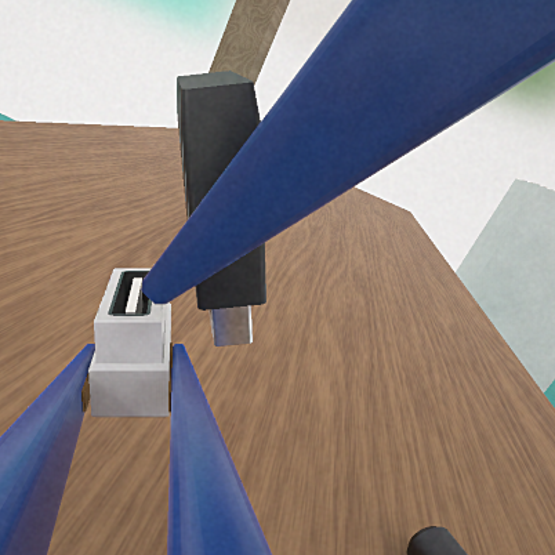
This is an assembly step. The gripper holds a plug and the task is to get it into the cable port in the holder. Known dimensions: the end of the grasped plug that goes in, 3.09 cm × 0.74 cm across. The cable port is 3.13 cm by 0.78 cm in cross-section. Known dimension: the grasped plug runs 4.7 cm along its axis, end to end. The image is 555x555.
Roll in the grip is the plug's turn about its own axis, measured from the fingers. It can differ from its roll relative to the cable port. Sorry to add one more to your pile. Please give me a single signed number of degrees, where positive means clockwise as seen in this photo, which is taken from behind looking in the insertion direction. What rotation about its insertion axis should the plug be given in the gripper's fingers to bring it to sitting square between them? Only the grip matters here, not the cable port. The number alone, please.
22
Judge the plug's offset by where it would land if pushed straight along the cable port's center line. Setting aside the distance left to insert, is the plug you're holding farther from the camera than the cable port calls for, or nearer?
Nearer
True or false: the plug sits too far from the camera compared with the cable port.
False
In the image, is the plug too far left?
No
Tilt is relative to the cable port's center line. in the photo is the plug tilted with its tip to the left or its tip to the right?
right
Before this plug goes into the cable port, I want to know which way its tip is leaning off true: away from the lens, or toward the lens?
Away from the lens
